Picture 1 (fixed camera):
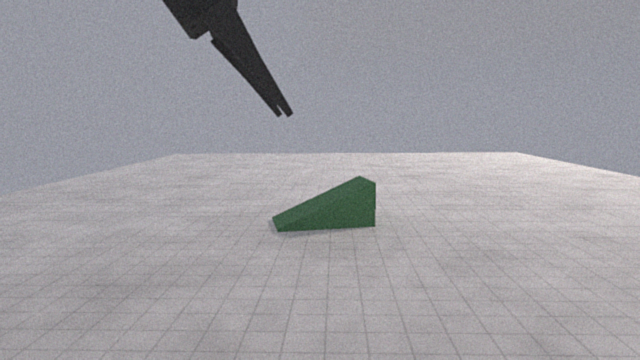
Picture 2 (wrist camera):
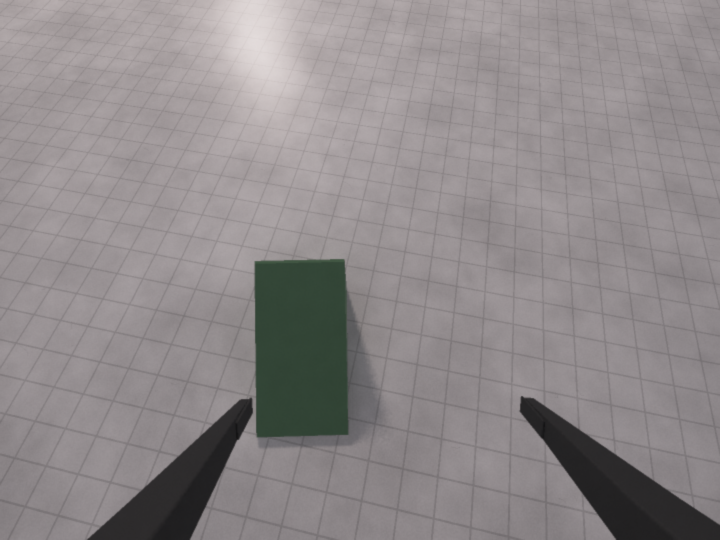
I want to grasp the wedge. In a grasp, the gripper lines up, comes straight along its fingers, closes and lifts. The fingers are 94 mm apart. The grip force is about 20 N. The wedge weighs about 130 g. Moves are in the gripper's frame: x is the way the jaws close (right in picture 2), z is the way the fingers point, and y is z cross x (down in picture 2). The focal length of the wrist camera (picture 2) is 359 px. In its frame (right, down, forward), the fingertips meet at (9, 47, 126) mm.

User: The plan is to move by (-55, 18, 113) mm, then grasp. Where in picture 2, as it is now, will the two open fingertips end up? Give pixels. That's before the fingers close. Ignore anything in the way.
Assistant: (220, 340) and (361, 339)

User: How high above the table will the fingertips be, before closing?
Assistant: 10 mm

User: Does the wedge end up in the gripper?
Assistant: Yes.

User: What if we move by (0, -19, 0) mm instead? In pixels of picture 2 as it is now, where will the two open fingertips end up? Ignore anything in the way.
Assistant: (250, 354) and (523, 353)

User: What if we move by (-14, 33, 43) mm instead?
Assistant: (254, 421) and (447, 420)
